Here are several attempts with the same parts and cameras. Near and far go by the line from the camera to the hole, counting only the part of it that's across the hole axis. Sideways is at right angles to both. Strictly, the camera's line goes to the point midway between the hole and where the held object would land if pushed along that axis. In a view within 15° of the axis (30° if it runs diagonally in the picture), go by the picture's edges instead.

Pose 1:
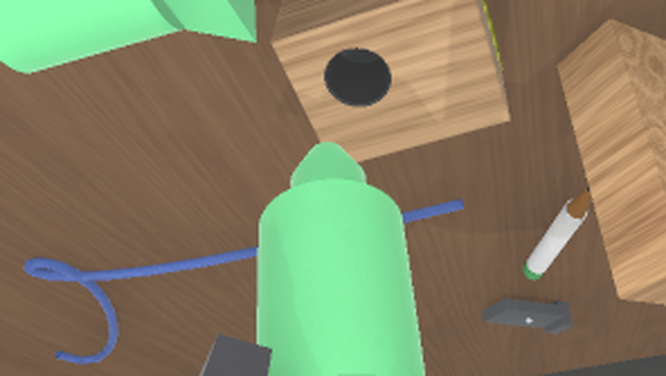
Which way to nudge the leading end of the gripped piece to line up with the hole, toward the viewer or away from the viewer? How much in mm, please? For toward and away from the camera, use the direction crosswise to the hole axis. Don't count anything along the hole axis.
1.3 mm away
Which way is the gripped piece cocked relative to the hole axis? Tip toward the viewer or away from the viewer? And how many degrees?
6° toward
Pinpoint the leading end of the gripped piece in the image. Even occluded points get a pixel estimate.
[326, 154]
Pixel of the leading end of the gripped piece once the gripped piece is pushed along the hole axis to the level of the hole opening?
[337, 71]

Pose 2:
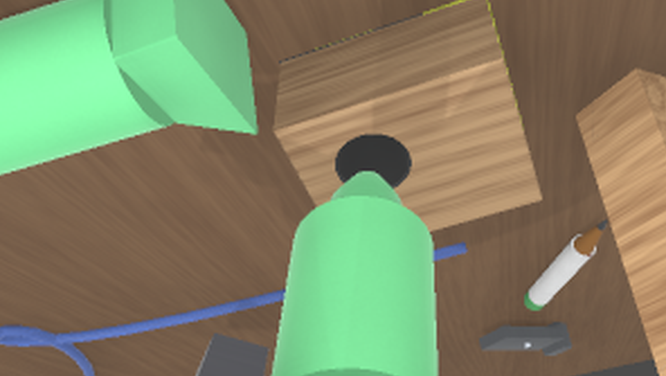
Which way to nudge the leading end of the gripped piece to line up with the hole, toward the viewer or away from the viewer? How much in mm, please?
4.0 mm toward
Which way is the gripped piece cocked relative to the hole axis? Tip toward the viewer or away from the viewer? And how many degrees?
2° away
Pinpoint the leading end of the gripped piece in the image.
[367, 184]
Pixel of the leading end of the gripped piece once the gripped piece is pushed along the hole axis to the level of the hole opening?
[367, 178]

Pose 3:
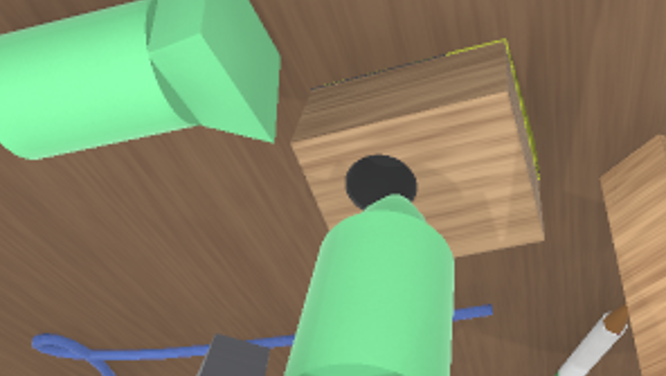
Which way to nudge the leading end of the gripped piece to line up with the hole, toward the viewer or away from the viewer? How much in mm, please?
1.6 mm toward
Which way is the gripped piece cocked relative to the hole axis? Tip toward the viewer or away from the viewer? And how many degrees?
0°
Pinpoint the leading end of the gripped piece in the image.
[395, 207]
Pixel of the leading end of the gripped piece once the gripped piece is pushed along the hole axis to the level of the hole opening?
[398, 195]

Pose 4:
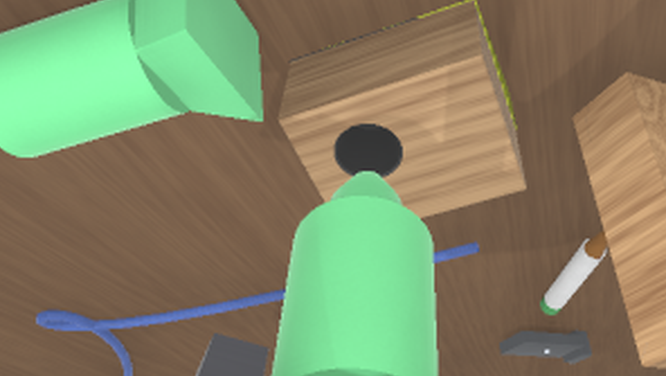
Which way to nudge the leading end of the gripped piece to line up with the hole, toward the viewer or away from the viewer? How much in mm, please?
4.0 mm away
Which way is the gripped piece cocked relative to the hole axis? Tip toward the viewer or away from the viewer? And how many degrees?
0°
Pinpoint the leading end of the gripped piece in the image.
[367, 184]
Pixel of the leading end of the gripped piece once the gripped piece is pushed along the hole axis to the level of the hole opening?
[370, 139]

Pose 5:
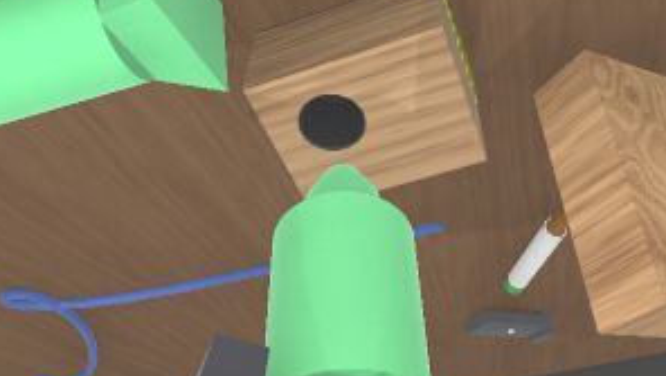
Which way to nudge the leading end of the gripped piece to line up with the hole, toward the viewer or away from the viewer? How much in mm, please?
3.6 mm away
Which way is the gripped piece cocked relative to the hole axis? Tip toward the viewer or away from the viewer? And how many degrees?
1° toward
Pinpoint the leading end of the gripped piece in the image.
[342, 176]
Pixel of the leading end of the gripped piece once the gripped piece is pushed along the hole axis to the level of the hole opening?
[345, 112]

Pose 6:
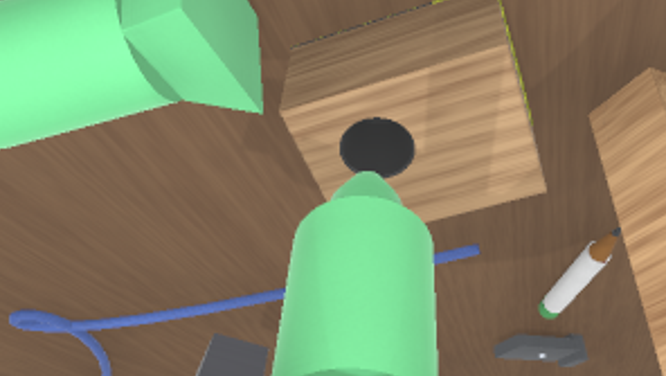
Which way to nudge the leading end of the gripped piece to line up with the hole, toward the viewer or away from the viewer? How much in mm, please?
6.0 mm toward
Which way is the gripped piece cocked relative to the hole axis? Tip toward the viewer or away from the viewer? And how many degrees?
0°
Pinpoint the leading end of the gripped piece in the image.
[367, 184]
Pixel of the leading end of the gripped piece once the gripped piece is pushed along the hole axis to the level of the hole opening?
[368, 170]

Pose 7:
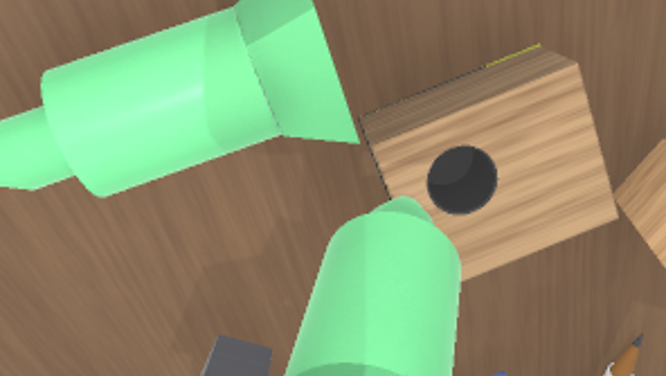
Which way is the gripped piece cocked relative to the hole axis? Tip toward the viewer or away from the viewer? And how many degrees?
5° toward
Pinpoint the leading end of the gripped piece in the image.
[404, 209]
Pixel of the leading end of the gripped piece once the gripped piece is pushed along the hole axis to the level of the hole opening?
[402, 205]
